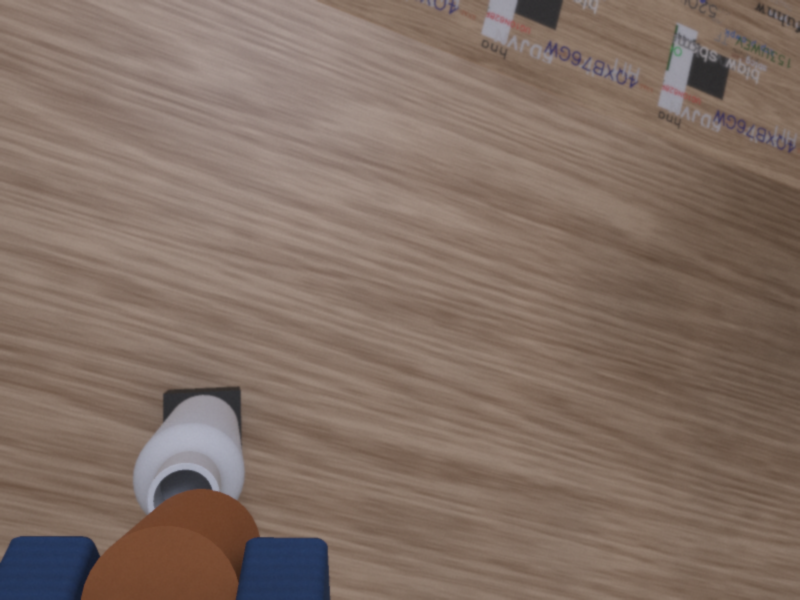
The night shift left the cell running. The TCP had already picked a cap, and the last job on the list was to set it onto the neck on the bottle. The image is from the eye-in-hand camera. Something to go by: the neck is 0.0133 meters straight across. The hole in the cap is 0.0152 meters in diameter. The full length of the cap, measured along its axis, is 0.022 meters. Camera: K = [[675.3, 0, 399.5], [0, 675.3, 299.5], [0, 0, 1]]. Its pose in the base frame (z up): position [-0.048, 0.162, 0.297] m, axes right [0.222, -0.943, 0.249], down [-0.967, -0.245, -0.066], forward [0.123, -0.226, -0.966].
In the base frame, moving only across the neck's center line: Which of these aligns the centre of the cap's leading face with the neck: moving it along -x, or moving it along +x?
+x

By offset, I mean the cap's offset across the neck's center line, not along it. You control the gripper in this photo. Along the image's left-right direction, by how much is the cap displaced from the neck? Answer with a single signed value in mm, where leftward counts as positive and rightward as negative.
-4 mm

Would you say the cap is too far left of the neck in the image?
No

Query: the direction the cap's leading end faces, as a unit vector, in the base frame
[0.02, -0.16, -0.99]

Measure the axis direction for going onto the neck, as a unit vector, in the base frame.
[0.00, 0.00, -1.00]

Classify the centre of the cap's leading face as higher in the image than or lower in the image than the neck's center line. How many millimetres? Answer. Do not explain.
2 mm lower

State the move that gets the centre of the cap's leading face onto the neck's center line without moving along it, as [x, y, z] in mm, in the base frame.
[0.9, 4.3, 0.0]

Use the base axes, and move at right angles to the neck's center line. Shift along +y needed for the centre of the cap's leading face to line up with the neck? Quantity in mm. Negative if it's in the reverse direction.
4

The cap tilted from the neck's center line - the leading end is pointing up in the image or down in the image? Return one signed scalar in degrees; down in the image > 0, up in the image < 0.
1

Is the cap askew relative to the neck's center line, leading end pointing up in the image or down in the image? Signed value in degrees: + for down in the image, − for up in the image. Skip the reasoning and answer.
1

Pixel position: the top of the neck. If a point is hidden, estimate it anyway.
(183,498)

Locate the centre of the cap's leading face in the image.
(199,550)

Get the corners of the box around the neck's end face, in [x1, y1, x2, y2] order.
[146, 463, 219, 534]

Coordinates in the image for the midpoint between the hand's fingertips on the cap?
(181,574)

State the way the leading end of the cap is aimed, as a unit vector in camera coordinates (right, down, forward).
[-0.09, 0.08, 0.99]

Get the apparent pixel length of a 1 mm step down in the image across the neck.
5.4

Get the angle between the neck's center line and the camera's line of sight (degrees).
12

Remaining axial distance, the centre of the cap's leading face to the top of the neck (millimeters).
Can't tell exactly from nearly end-on: probably 23 to 38 mm. A look from the side would help.

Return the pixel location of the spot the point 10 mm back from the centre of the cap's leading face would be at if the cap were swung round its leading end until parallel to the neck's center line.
(196,572)

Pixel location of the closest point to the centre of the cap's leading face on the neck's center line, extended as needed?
(172,540)
